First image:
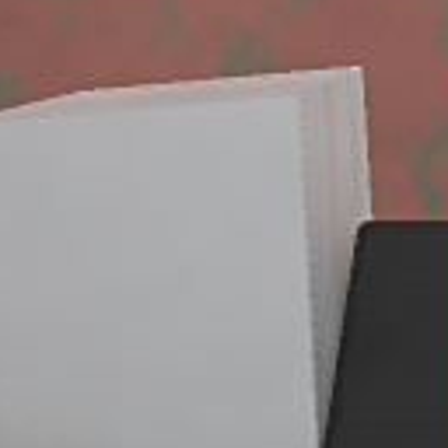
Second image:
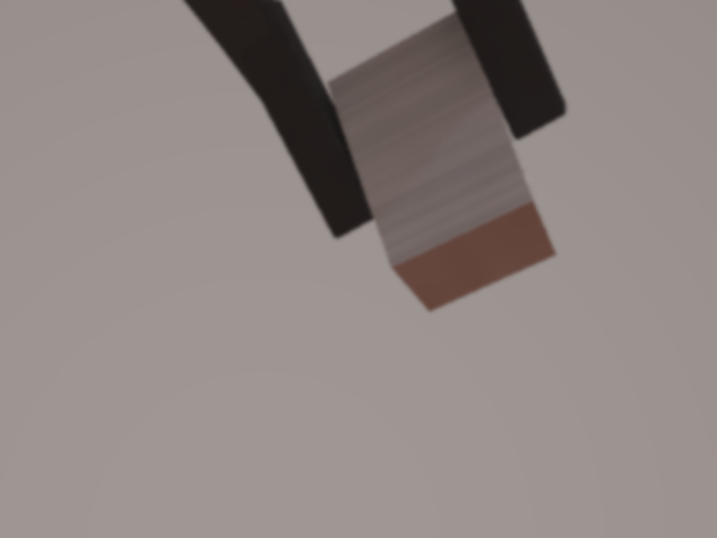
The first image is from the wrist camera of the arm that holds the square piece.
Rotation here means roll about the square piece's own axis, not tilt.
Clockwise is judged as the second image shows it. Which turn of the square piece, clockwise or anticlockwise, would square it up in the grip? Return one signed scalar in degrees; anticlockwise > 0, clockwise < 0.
5.0
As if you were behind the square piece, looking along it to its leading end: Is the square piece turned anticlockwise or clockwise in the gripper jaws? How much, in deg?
Anticlockwise, 5.0 degrees
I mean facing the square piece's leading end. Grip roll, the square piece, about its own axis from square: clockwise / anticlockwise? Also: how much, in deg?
Clockwise, 5.0 degrees
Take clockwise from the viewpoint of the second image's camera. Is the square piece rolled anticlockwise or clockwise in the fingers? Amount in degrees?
Clockwise, 5.0 degrees
